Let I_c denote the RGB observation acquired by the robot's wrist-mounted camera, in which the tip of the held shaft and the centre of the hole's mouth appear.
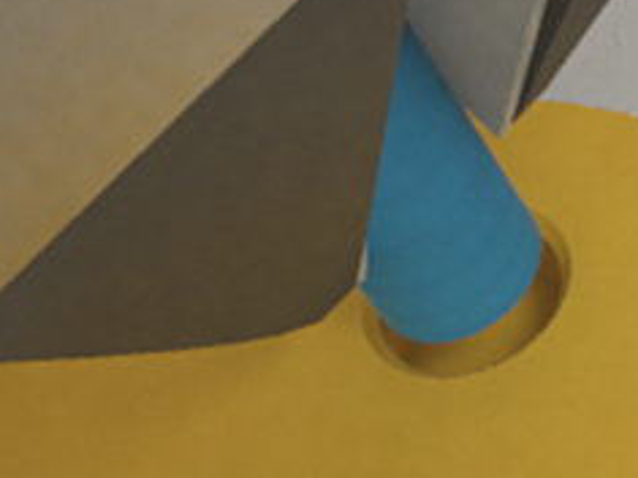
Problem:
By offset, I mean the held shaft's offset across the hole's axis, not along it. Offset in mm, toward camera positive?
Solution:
0.8 mm

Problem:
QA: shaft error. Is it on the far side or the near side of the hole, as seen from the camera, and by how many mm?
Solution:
Near side, 0.8 mm

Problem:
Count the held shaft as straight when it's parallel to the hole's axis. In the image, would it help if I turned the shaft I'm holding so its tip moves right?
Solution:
No
